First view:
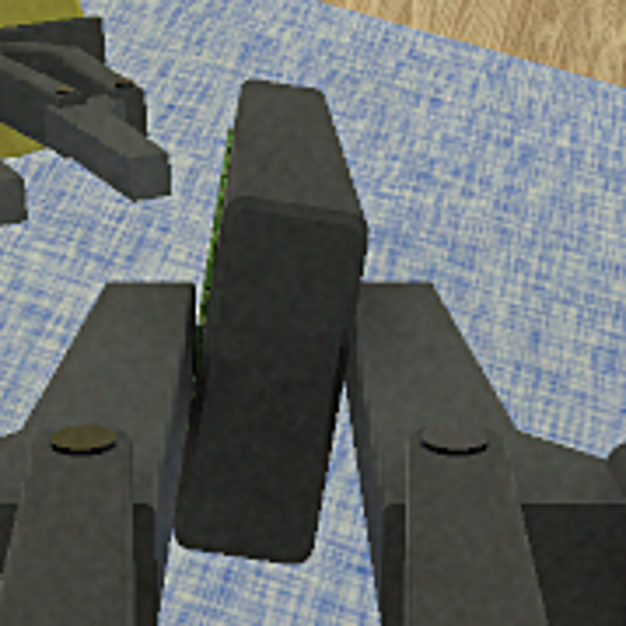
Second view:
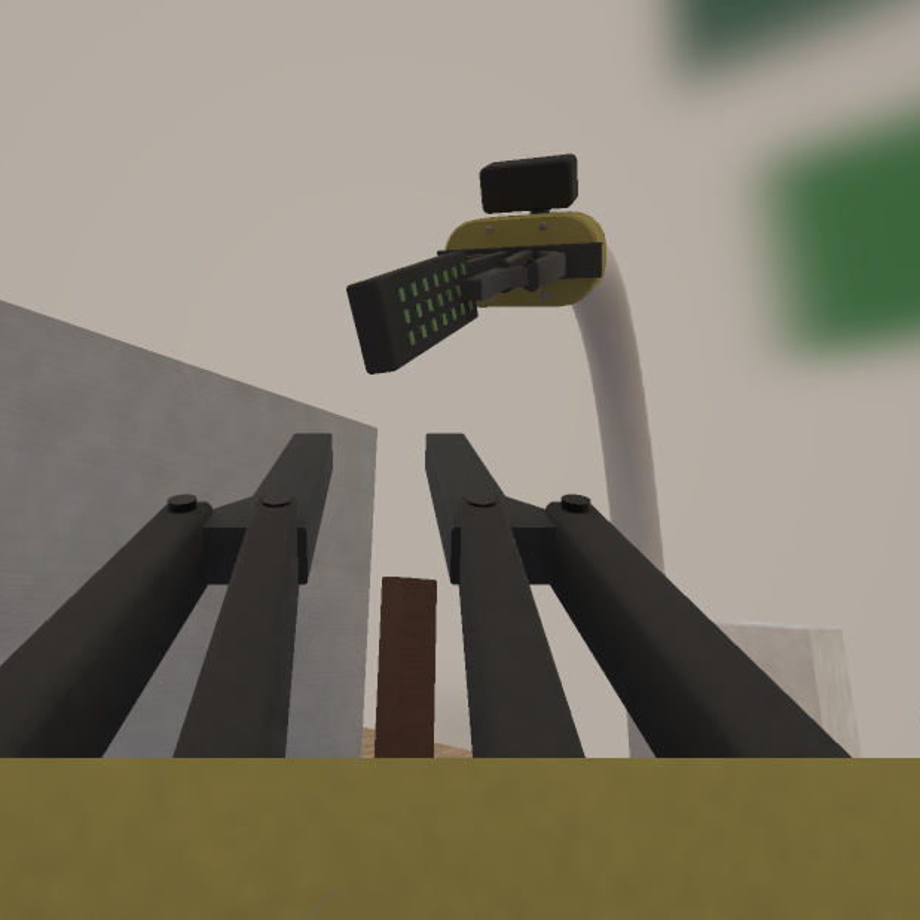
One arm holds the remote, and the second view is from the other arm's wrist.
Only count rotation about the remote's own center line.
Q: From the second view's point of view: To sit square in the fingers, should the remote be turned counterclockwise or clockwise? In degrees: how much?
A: 9 degrees clockwise
